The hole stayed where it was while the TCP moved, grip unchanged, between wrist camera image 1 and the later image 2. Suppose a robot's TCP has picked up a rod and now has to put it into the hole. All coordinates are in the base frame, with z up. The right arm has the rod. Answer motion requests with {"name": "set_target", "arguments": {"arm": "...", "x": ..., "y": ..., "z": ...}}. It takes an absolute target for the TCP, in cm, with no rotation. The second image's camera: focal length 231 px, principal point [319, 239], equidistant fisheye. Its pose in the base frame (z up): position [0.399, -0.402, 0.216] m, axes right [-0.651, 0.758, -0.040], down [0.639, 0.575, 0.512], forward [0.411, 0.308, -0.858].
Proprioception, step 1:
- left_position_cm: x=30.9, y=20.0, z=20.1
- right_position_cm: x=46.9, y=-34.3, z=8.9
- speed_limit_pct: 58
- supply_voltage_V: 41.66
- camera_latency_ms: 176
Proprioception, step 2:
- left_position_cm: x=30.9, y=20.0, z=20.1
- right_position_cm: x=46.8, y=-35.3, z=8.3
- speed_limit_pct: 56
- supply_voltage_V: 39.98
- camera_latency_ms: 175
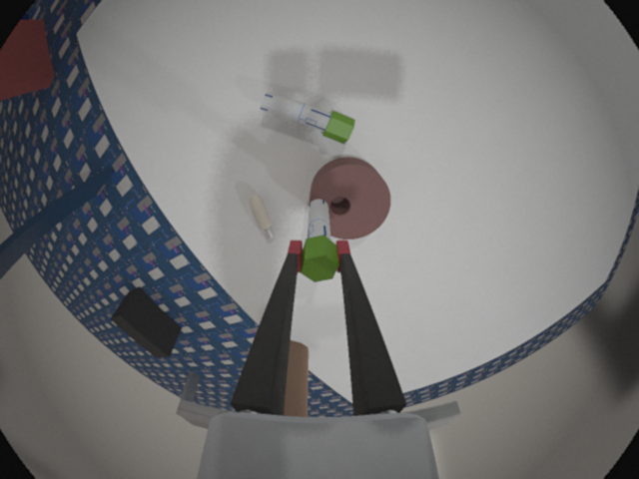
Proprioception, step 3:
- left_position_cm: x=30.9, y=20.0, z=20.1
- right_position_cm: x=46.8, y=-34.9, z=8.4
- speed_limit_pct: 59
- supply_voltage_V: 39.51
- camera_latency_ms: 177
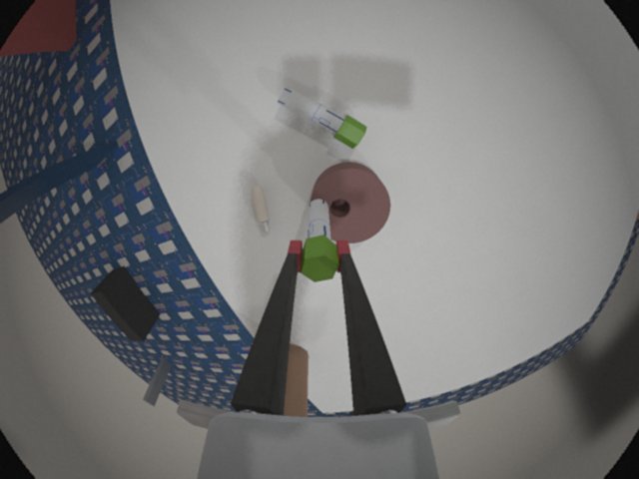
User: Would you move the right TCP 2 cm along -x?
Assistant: {"name": "set_target", "arguments": {"arm": "right", "x": 44.8, "y": -34.9, "z": 8.4}}
